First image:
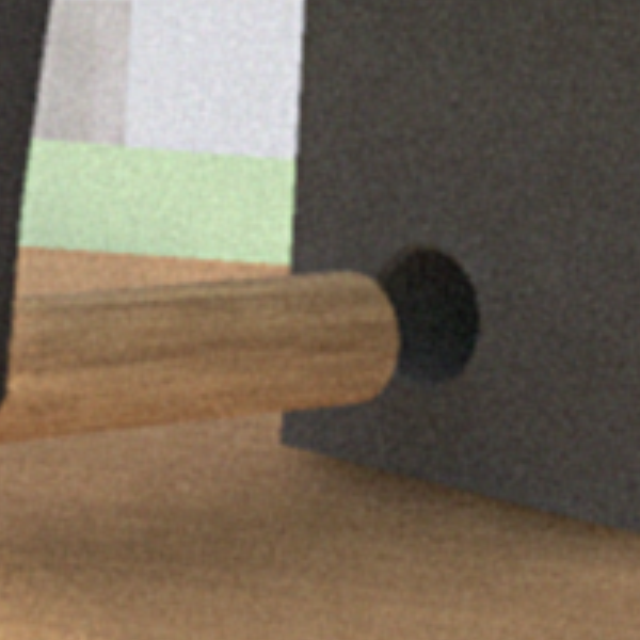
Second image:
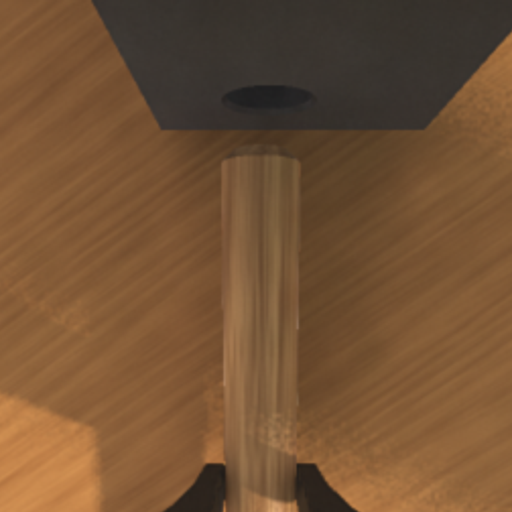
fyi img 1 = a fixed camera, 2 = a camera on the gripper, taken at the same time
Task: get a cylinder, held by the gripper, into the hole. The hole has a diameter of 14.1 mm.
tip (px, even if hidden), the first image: [363, 336]
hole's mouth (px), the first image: [423, 318]
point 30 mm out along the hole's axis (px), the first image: [207, 337]
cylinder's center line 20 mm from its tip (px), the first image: [218, 349]
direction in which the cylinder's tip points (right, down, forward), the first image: [0.81, -0.08, 0.59]
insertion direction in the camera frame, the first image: [0.81, -0.08, 0.59]
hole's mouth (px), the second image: [269, 101]
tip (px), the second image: [260, 151]
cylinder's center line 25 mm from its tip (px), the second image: [260, 304]
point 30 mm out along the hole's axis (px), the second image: [268, 291]
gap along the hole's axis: 7 mm
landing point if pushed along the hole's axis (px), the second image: [260, 104]
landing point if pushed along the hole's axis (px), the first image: [412, 331]

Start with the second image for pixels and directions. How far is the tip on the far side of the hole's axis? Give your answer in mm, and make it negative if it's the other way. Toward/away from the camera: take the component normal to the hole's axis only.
2

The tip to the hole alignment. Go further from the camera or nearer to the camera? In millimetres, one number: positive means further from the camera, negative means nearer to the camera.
-2

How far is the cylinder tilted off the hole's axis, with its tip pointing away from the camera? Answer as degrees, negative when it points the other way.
-0.1

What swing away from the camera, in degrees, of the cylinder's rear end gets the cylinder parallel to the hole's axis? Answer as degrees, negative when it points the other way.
-0.1

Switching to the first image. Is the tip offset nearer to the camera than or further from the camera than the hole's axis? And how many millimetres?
2 mm further

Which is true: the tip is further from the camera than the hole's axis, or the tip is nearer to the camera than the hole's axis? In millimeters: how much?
2 mm further
